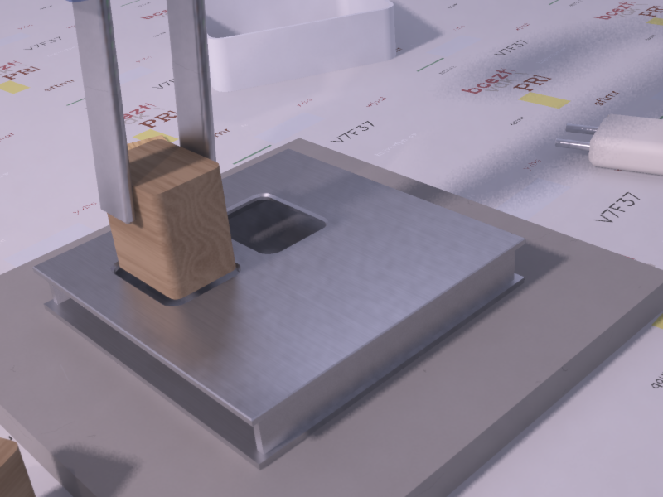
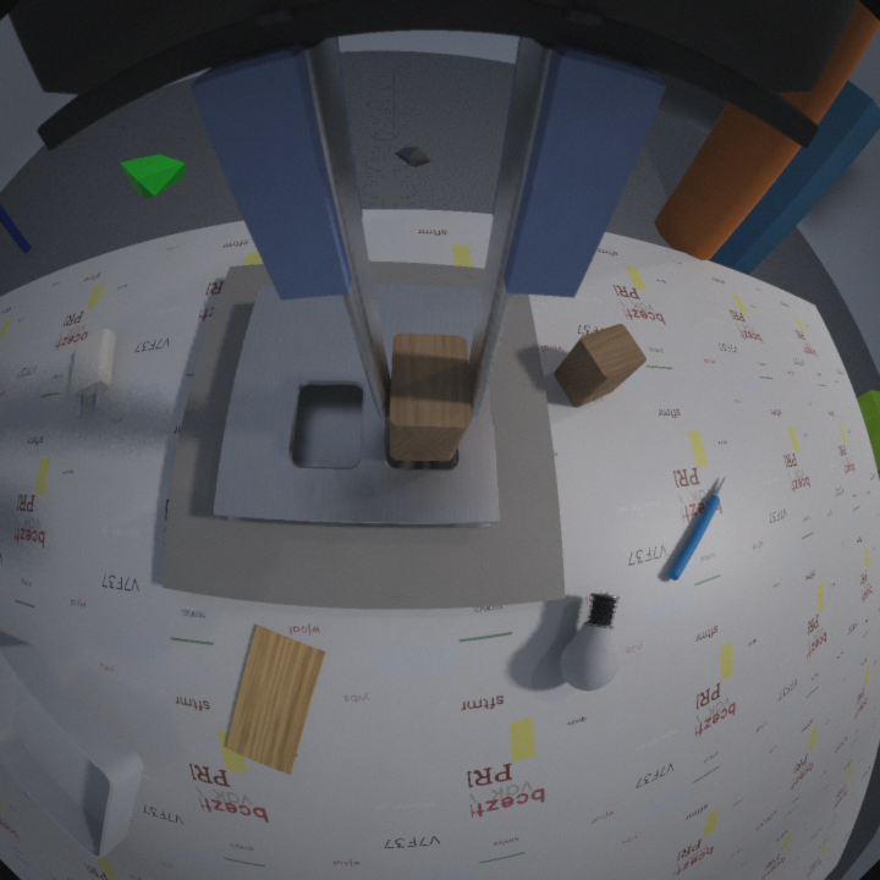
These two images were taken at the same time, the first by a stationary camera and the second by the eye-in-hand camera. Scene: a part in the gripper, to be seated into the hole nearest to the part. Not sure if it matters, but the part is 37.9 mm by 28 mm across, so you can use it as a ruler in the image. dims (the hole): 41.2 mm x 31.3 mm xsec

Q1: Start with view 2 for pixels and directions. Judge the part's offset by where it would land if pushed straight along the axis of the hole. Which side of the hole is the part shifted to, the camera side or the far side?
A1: The far side, 1.4 mm.
